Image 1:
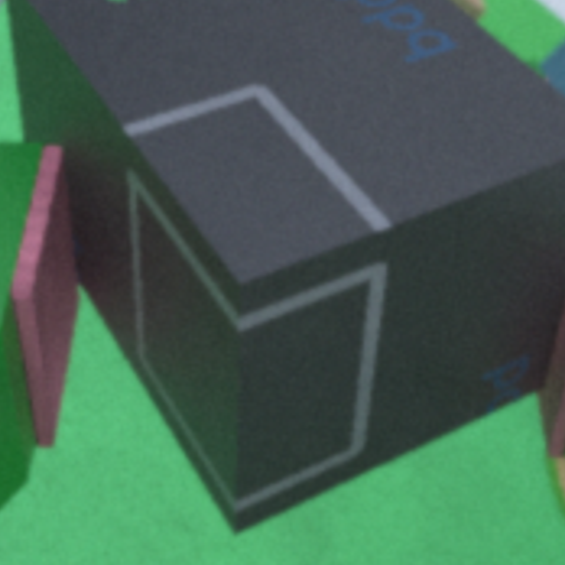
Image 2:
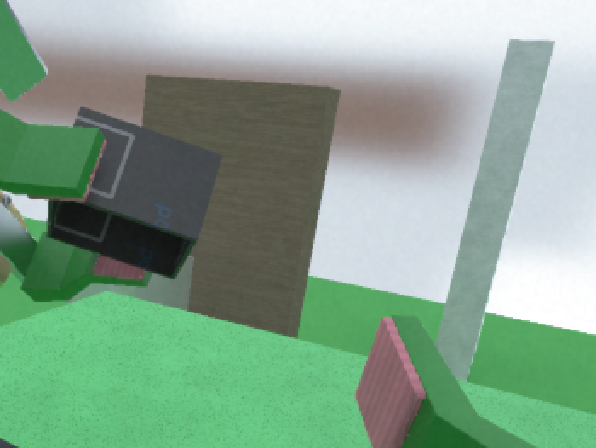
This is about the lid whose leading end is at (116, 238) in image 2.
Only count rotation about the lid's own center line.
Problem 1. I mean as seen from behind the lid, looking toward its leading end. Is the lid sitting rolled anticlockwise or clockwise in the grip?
Anticlockwise
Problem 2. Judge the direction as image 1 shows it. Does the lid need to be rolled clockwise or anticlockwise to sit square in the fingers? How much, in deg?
30° clockwise
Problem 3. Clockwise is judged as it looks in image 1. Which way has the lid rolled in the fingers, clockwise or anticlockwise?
Anticlockwise
